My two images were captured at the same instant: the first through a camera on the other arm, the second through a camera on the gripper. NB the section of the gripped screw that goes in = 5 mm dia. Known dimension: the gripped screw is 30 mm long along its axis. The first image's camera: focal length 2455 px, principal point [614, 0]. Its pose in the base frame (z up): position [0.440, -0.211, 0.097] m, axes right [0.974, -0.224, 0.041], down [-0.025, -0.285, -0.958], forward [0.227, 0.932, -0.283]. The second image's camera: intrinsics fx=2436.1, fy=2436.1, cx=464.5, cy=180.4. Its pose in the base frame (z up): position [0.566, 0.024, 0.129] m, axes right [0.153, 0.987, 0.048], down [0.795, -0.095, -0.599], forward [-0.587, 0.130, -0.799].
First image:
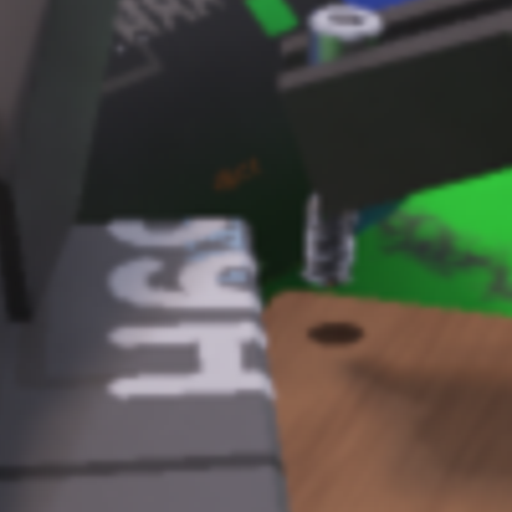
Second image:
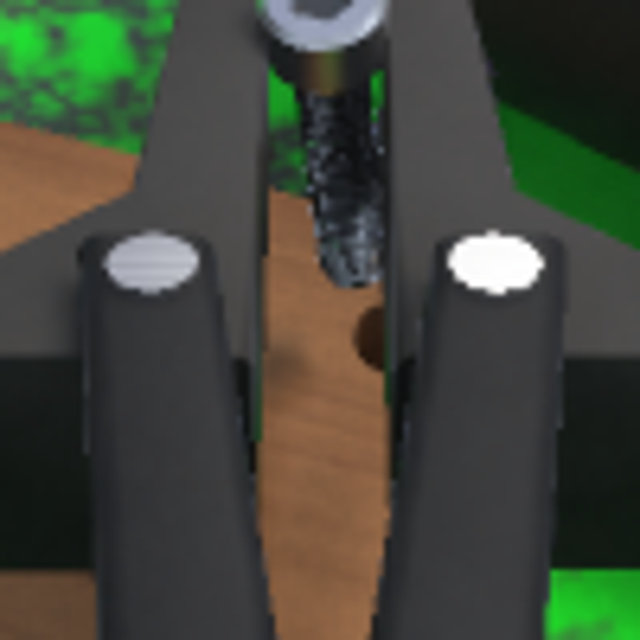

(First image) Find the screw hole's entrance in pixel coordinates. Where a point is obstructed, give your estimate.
[336, 333]

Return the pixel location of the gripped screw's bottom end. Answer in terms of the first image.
[328, 276]

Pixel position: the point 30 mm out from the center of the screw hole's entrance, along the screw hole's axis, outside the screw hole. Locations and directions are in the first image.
[338, 78]

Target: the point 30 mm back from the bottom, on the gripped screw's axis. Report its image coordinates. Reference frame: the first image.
[346, 21]

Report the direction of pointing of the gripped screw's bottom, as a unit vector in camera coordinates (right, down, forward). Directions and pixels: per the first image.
[-0.10, 0.93, 0.35]

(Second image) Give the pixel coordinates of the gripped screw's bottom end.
[354, 261]

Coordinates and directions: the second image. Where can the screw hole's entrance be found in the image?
[397, 337]

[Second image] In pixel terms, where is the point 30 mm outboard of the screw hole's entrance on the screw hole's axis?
[409, 72]

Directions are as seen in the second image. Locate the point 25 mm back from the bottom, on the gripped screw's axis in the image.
[327, 45]

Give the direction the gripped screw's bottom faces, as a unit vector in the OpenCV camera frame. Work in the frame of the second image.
[0.03, 0.55, 0.83]

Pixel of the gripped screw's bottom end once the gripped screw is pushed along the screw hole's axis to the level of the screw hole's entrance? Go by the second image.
[353, 326]

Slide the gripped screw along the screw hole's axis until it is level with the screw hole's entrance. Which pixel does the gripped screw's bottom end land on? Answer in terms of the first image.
[327, 345]

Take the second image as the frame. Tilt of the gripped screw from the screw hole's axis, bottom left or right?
right

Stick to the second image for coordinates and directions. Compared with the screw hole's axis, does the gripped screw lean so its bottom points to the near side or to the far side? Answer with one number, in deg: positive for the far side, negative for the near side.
3.4

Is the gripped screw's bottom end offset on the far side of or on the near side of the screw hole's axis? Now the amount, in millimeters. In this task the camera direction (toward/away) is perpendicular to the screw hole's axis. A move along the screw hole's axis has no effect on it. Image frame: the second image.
far side, 0.8 mm

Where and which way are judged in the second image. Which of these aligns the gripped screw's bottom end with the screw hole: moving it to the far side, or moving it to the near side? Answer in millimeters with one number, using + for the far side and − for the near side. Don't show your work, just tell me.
-0.8

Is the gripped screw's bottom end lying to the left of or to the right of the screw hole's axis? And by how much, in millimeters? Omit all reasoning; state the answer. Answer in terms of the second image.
left, 3.2 mm

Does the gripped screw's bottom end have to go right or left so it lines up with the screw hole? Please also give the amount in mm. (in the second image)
right, 3.2 mm
